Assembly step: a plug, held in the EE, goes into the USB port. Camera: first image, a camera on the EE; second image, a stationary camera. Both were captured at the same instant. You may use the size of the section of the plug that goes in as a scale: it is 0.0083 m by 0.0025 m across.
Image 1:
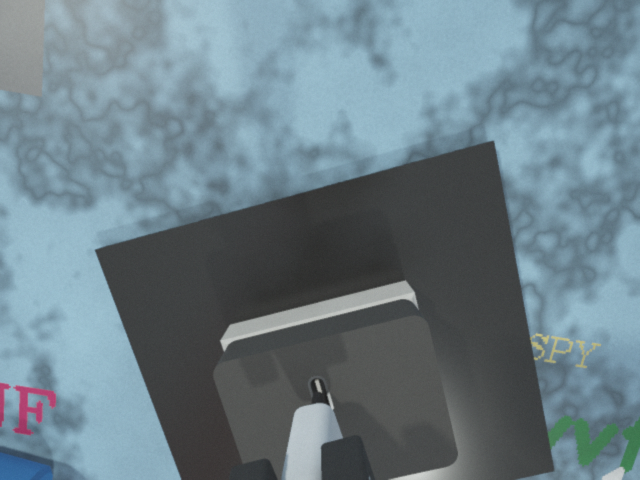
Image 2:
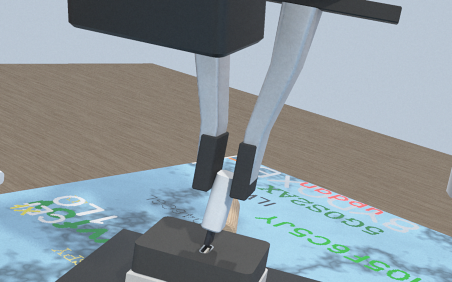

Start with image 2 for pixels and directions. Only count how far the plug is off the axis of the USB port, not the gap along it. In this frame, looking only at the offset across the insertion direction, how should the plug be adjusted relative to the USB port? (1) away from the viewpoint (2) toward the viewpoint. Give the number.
2

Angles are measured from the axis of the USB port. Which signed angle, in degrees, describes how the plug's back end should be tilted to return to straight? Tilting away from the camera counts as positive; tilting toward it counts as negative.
-3°

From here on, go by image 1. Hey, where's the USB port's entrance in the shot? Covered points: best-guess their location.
[320, 395]

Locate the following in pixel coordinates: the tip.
[322, 406]

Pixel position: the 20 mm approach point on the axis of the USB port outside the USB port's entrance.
[319, 457]

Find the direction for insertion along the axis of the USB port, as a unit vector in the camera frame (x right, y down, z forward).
[0.02, -0.19, 0.98]

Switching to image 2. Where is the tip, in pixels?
[208, 242]

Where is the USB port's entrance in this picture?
[206, 249]

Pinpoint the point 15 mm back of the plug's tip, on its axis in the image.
[218, 208]

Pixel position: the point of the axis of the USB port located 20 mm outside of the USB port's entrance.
[214, 202]

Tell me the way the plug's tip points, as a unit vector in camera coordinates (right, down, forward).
[-0.27, 0.94, 0.19]

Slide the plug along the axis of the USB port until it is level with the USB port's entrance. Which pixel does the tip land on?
[207, 247]

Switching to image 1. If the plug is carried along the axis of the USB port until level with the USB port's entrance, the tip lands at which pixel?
[322, 401]
